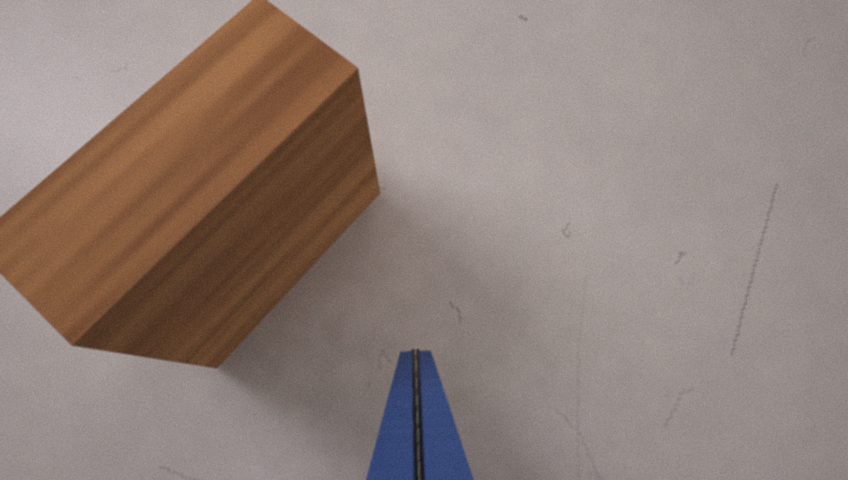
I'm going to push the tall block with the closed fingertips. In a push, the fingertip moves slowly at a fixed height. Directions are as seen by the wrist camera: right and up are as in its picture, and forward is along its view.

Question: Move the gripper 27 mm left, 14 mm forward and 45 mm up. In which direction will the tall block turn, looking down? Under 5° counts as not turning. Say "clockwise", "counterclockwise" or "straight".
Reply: counterclockwise

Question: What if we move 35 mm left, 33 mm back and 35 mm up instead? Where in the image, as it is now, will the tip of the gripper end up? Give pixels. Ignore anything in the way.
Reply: (220, 222)

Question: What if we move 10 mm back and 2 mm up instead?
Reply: (415, 370)
